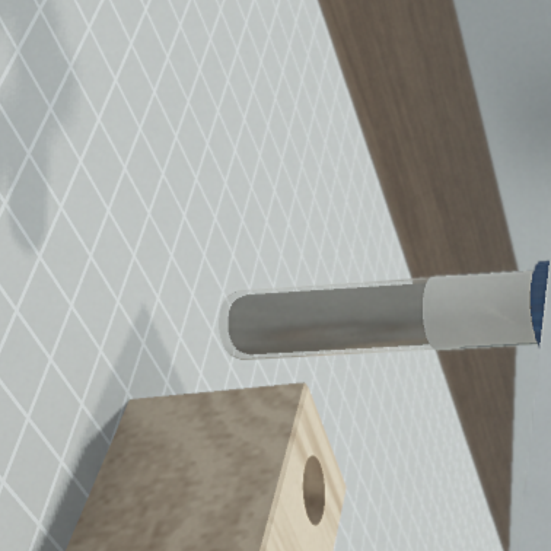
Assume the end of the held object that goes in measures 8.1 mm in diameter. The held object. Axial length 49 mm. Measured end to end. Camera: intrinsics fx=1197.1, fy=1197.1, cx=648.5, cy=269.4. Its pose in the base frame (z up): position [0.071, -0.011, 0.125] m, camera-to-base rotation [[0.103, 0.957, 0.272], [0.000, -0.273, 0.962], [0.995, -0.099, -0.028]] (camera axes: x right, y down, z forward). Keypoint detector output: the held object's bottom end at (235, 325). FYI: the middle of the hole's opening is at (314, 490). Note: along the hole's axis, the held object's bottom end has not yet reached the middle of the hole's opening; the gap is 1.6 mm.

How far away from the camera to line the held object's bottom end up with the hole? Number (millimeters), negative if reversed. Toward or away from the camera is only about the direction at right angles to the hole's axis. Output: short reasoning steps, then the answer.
Tip at (235, 325), hole at (314, 490)
Gap along the axis ≈ 1.6 mm
Pushed straight in, it lands at (220, 326)
Its miss has a component of 81.6 px nearer to the camera
Scale that way ≈ 2.8 px/mm
Offset = 81.6 / 2.8 = 29.1 mm
=> +29.1

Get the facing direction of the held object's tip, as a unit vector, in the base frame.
[0.00, 0.13, -0.99]

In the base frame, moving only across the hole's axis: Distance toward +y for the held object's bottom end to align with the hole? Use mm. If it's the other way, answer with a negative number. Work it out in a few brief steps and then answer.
Move toward the bottom of the picture ≈ 21.4 mm, along [0.93, -0.36, 0.00]
Move further from the camera ≈ 29.2 mm, along [0.36, 0.93, 0.00]
y: 21.4 × -0.36 + 29.2 × 0.93 = 19.5 mm
=> +19.5

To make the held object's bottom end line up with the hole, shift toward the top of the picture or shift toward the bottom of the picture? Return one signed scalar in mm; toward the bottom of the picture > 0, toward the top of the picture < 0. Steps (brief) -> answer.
Tip at (235, 325), hole at (314, 490)
Gap along the axis ≈ 1.6 mm
Pushed straight in, it lands at (220, 326)
Its miss has a component of 170.4 px toward the top of the picture
Scale that way ≈ 7.97 px/mm
Offset = 170.4 / 7.97 = 21.4 mm
=> +21.4

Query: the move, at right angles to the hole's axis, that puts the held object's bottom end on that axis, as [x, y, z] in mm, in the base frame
[30.4, 19.6, 0.0]

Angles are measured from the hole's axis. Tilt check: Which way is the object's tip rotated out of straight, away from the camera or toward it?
The tip is rotated 7° away from the camera.

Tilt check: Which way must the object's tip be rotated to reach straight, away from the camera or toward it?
The tip must be rotated 7° toward the camera.

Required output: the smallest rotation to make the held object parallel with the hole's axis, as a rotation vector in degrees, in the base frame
[-8, 0, 0]

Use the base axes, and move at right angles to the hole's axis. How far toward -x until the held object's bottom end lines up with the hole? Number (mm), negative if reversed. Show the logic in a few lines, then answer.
Move toward the bottom of the picture ≈ 21.4 mm, along [0.93, -0.36, 0.00]
Move further from the camera ≈ 29.2 mm, along [0.36, 0.93, 0.00]
x: 21.4 × 0.93 + 29.2 × 0.36 = 30.4 mm
=> -30.4

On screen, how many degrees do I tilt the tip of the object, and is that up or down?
3°, down

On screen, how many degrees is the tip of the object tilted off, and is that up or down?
3°, up

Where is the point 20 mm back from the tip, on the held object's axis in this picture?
(401, 315)

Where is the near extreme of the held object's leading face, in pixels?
(218, 324)

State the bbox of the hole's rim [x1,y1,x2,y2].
[302, 455, 325, 525]

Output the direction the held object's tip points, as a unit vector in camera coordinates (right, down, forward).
[-0.99, 0.06, 0.16]

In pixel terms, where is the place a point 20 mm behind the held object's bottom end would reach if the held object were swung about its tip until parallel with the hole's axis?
(407, 308)

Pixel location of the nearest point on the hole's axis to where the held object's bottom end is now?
(326, 489)

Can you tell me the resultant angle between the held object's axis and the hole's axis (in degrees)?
8
